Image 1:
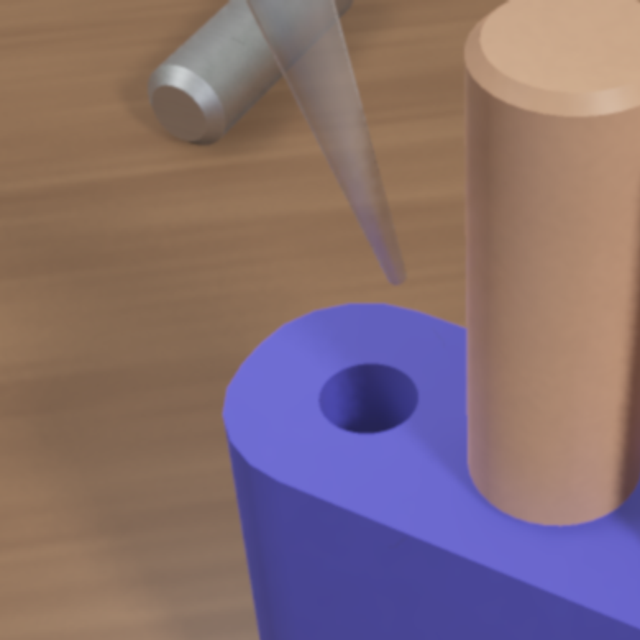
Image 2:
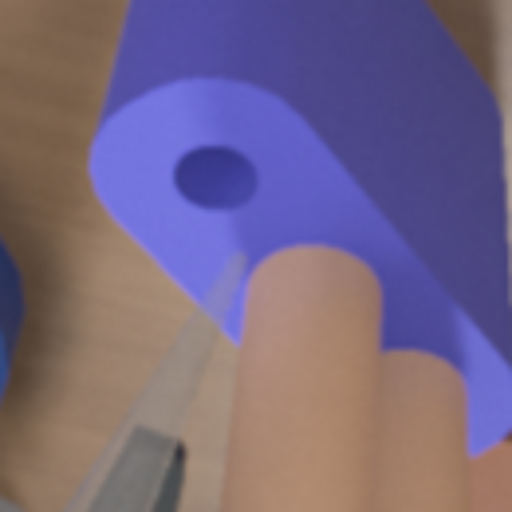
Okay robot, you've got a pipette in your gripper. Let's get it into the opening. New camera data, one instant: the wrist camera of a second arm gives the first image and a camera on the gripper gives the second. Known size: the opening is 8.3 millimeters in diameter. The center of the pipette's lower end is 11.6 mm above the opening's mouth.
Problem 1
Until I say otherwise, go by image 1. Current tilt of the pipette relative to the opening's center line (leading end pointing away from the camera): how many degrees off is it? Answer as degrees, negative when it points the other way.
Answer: 6
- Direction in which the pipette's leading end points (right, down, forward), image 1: [0.24, 0.58, 0.77]
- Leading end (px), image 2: (239, 258)
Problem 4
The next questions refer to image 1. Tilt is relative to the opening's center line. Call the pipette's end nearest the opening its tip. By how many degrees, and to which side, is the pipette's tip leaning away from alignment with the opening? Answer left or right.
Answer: 13 degrees, right
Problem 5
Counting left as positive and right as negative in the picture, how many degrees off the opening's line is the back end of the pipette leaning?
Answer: 13°
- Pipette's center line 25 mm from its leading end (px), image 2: (136, 459)
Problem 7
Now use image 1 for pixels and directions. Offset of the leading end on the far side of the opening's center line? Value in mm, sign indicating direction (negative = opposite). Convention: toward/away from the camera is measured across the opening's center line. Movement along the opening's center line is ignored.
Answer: 2
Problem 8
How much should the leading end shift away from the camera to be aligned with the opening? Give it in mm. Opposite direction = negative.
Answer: -2
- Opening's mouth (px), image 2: (215, 178)
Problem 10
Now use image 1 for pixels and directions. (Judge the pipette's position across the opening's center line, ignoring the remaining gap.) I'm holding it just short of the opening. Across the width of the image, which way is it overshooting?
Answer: To the right.
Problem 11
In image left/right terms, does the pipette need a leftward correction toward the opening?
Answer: Yes
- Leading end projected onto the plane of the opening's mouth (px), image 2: (249, 177)
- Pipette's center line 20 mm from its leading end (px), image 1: (324, 86)
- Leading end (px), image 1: (397, 277)
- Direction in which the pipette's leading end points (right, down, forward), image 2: [0.24, -0.59, 0.77]
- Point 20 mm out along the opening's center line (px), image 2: (193, 323)
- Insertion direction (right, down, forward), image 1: [0.02, 0.69, 0.73]
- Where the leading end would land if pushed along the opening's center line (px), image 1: (402, 383)
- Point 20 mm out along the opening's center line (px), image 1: (355, 206)
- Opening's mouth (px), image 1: (368, 398)
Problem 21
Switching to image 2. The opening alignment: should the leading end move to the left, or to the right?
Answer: Left
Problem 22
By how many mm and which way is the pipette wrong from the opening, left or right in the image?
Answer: 3 mm right
